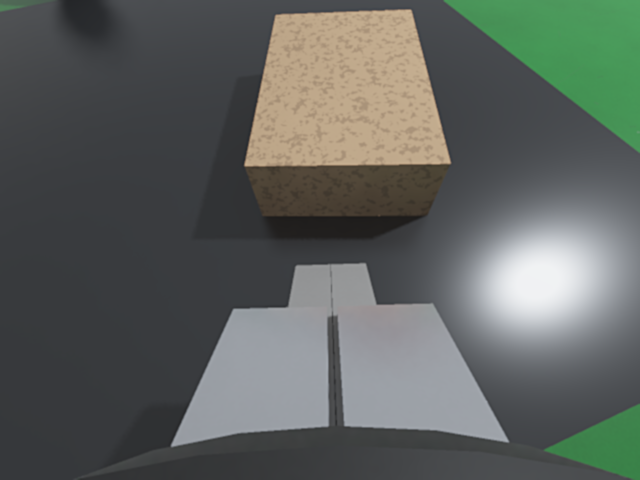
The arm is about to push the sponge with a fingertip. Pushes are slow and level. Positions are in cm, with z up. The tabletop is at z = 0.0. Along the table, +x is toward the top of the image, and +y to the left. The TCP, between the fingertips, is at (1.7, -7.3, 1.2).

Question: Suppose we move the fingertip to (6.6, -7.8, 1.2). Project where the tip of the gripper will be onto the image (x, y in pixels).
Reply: (340, 166)

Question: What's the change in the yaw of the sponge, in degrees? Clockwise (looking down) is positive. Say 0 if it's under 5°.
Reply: 0

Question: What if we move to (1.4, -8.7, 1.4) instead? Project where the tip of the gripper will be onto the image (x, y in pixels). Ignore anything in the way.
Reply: (376, 289)

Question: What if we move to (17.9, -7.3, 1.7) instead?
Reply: (325, 11)

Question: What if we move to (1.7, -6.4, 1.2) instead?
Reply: (301, 283)

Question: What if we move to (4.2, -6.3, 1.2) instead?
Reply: (299, 217)

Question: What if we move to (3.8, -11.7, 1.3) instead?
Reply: (461, 219)
